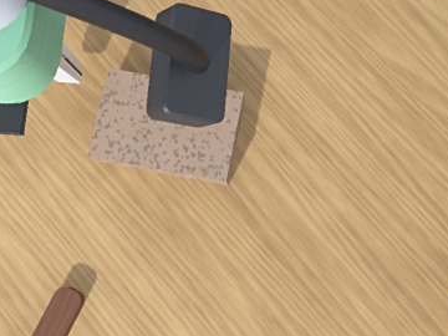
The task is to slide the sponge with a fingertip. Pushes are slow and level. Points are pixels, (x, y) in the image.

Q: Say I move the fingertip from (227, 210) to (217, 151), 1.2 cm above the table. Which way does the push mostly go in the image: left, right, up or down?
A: up

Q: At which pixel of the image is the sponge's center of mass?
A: (168, 127)

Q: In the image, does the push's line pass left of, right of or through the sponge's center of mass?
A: Right of it

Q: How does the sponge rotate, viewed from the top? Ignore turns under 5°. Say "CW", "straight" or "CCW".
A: CCW
